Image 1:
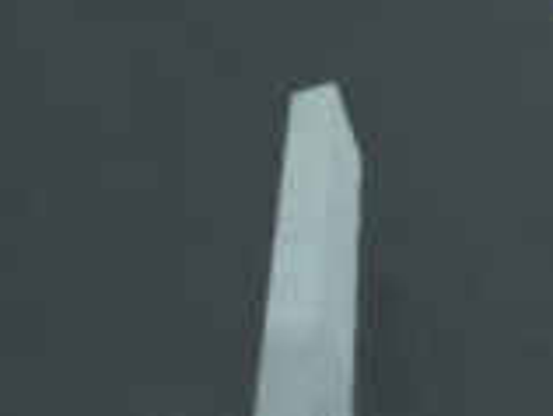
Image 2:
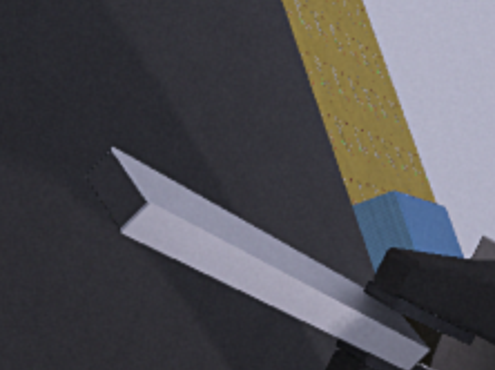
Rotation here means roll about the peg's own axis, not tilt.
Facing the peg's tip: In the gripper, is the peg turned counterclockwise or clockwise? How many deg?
19° clockwise
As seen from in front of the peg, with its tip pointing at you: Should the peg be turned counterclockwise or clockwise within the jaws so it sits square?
Counterclockwise
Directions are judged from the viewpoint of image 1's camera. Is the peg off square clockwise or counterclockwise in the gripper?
Counterclockwise
